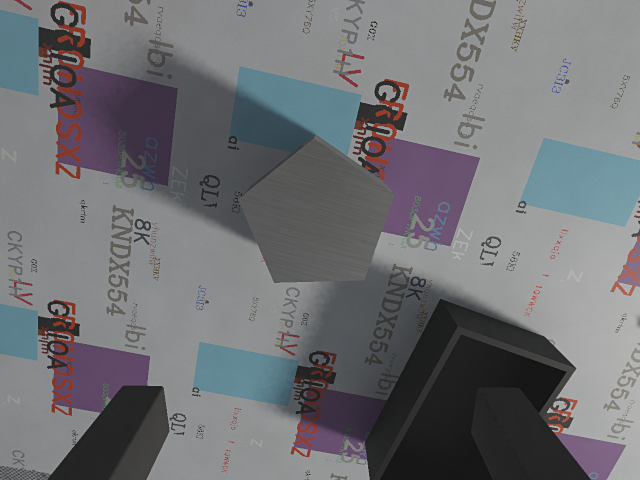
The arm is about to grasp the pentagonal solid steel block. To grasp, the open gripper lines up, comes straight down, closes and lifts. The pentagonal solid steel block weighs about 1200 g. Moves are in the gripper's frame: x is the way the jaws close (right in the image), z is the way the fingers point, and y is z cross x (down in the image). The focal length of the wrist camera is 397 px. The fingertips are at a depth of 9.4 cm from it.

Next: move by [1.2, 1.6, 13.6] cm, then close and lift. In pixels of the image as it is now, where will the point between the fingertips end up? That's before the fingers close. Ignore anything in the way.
[341, 264]

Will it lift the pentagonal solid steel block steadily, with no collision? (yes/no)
no
